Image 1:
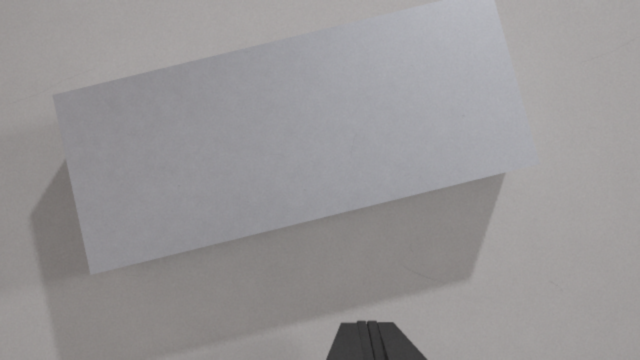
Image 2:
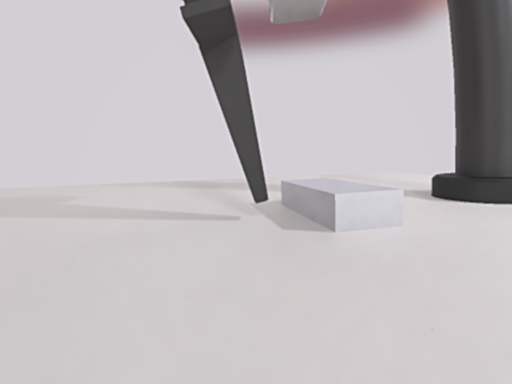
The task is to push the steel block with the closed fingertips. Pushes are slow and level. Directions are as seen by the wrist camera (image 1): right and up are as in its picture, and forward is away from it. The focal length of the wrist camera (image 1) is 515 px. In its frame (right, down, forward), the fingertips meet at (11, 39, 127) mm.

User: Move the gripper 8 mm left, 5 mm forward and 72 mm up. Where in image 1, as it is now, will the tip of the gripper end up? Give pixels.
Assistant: (331, 49)

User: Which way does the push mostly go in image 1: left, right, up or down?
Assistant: up

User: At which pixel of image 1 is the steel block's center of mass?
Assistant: (296, 136)

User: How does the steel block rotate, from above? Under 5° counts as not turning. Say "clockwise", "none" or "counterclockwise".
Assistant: counterclockwise

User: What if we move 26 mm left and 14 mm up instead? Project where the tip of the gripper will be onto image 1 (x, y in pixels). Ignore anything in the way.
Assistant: (259, 281)
